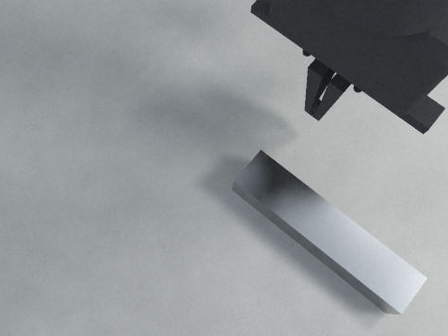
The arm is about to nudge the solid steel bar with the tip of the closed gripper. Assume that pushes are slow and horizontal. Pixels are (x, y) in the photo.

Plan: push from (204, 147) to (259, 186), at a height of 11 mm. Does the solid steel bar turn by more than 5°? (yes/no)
no

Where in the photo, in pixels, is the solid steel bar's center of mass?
(323, 231)

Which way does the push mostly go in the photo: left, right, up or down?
right
